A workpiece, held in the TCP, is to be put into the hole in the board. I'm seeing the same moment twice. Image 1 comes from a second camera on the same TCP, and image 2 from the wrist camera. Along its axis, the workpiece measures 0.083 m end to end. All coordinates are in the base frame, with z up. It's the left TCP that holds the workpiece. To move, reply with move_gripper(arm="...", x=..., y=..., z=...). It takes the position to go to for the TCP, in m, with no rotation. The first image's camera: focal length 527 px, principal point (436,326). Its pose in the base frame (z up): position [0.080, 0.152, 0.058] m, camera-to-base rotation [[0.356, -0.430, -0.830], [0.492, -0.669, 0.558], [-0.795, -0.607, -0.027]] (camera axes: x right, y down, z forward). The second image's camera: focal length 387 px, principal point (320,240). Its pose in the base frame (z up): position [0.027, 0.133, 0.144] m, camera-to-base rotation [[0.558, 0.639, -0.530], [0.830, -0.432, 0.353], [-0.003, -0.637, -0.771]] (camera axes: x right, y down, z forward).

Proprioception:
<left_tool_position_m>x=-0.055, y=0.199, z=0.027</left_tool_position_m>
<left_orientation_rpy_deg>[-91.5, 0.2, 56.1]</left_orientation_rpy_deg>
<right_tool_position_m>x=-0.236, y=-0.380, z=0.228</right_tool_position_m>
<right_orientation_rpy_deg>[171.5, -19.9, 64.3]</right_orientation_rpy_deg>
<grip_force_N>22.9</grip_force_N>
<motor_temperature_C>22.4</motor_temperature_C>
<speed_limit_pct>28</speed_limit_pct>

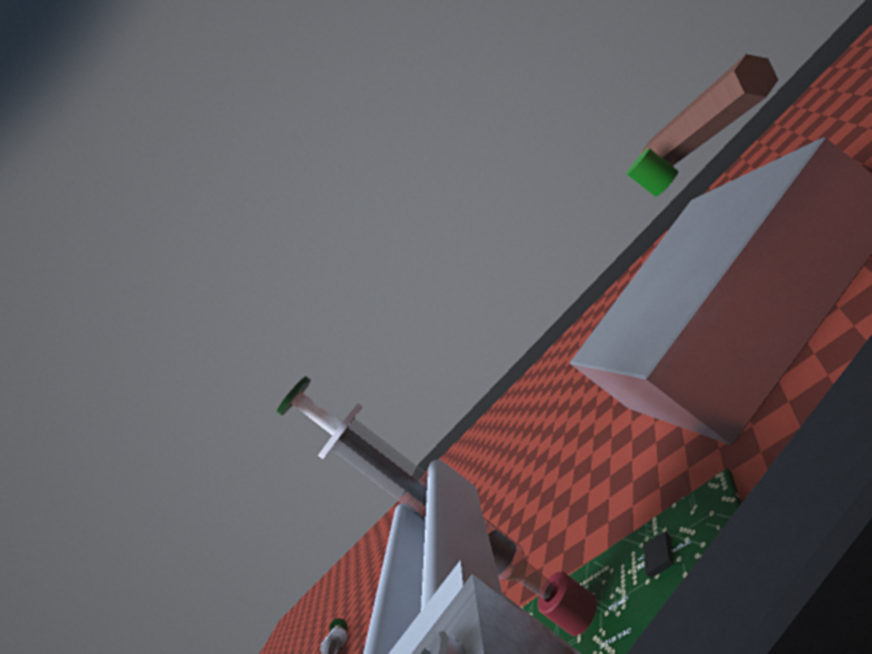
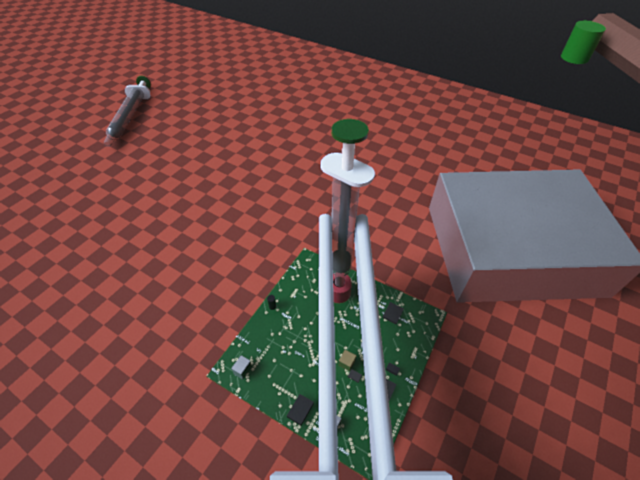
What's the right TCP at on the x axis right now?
-0.236
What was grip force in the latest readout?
22.9 N
